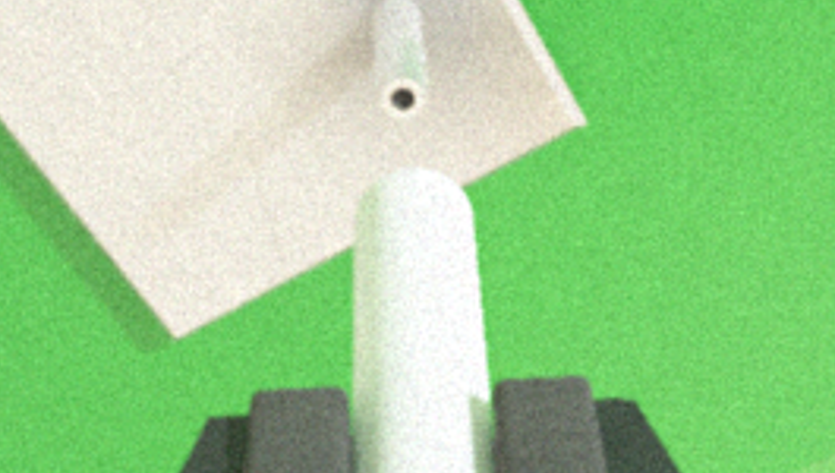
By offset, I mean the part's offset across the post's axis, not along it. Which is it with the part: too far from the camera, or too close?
Too close to the camera, 1 mm.
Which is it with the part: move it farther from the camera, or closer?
Move it farther from the camera, 1 mm.
